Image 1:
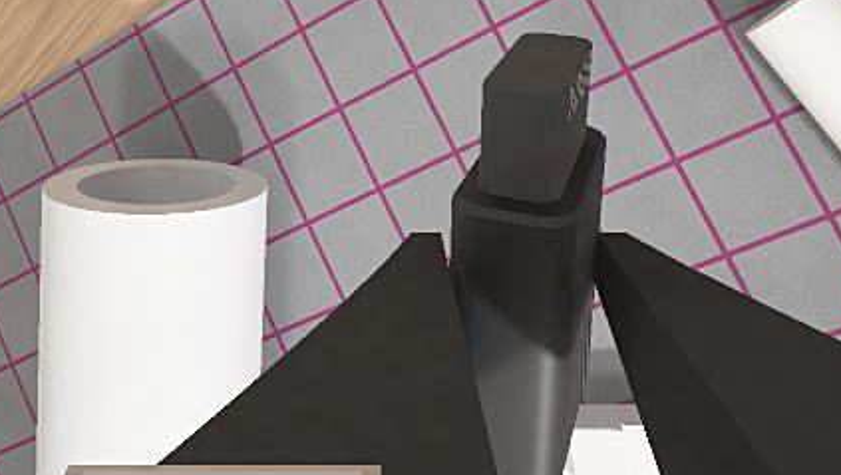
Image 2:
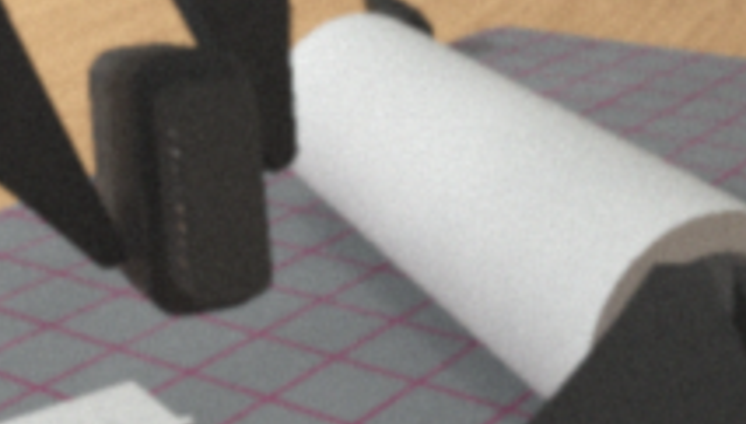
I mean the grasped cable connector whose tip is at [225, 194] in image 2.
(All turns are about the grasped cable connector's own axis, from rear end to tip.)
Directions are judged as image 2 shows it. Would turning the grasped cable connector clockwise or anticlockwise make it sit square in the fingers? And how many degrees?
anticlockwise, 21.6 deg

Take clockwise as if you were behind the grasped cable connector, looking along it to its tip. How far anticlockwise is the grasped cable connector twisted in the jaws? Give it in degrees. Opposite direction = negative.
21.6

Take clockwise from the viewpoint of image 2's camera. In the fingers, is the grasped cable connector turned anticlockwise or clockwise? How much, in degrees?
clockwise, 21.6 deg

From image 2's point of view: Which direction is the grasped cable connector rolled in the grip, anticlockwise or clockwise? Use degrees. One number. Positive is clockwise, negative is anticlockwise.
21.6
